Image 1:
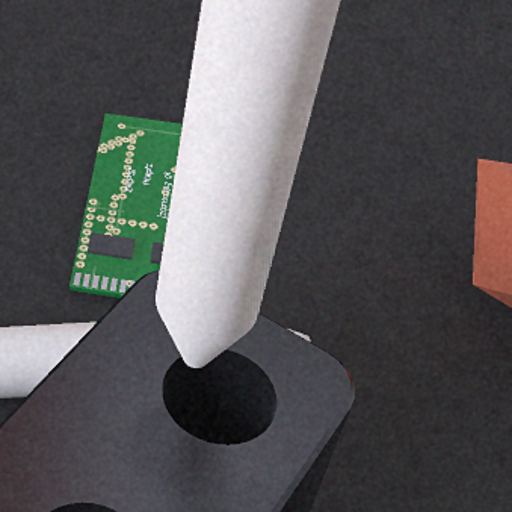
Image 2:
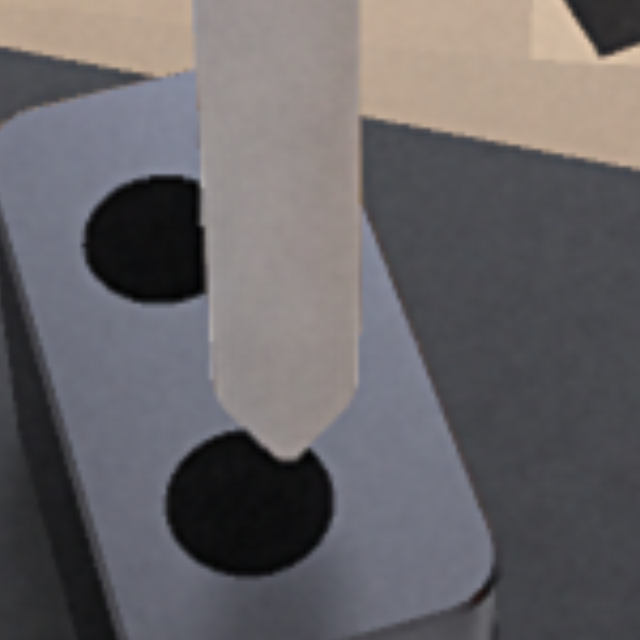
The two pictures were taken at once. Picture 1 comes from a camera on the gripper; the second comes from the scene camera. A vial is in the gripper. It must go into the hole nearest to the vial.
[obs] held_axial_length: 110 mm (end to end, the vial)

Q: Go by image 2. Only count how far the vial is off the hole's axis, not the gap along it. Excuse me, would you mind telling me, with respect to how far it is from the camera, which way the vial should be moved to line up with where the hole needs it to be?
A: Nearer the camera

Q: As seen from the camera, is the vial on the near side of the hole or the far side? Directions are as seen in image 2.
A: far

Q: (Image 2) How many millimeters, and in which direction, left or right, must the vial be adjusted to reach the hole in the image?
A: 3.8 mm, left

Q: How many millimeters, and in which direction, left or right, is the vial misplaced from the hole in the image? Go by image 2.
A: 3.8 mm, right

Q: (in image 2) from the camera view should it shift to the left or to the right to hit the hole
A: to the left
